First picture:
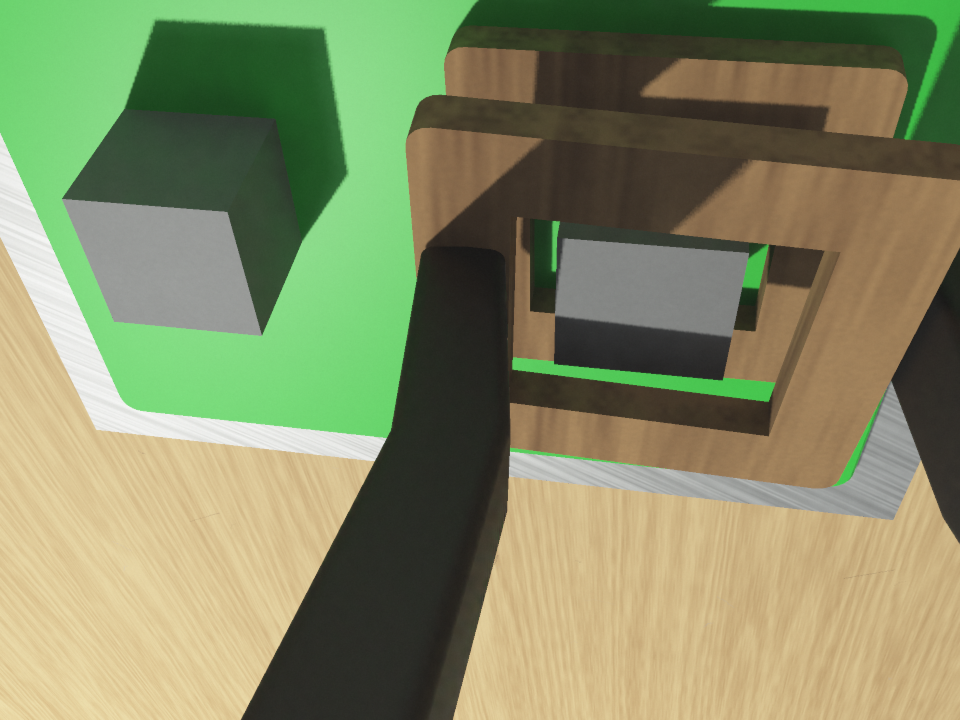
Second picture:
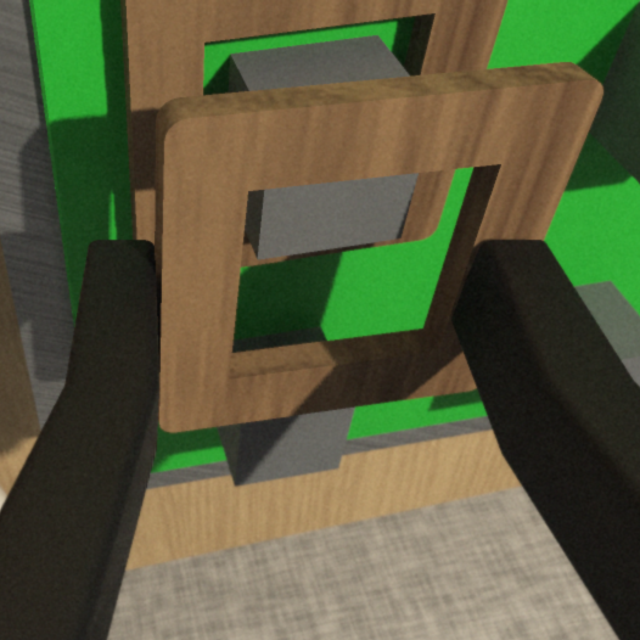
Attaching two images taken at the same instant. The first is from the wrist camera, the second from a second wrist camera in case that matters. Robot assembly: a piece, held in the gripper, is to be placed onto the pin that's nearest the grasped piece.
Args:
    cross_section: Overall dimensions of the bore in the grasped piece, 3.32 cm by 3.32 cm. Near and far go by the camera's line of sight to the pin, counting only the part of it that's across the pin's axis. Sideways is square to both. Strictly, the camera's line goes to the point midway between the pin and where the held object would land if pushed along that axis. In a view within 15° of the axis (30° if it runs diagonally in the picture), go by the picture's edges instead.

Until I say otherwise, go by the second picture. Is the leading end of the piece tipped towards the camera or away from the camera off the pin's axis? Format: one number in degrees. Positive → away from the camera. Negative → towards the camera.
4
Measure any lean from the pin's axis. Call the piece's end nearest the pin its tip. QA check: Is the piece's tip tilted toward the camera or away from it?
The tip is tilted 4° away from the camera.
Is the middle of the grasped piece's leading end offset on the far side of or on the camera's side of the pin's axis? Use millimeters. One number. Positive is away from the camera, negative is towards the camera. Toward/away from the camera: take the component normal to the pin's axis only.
6
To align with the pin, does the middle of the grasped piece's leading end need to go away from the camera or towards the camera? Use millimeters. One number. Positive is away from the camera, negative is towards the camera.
-6
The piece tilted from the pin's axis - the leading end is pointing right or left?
left
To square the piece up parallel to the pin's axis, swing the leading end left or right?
right
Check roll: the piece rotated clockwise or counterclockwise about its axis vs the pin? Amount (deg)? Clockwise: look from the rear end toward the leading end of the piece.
clockwise, 2 degrees
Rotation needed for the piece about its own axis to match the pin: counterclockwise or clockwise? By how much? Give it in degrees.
counterclockwise, 2 degrees
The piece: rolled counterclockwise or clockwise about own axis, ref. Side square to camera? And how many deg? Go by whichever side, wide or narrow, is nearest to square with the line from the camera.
clockwise, 32 degrees
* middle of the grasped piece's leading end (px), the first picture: (654, 301)
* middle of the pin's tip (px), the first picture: (644, 312)
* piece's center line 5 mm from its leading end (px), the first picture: (652, 334)
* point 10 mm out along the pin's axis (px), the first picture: (639, 371)
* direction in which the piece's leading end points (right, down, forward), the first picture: [0.17, -0.78, 0.60]
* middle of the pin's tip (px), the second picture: (340, 189)
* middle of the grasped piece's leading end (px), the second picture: (340, 257)
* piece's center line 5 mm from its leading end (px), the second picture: (353, 279)
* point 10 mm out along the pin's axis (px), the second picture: (366, 235)
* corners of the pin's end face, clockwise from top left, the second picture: (270, 131), (436, 109), (401, 238), (257, 260)
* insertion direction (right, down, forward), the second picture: [-0.17, -0.72, 0.67]
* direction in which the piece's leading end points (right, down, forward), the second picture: [-0.17, -0.67, 0.73]
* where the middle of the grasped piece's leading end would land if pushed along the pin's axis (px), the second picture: (326, 231)
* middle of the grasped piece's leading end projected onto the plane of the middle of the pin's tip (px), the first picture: (657, 268)
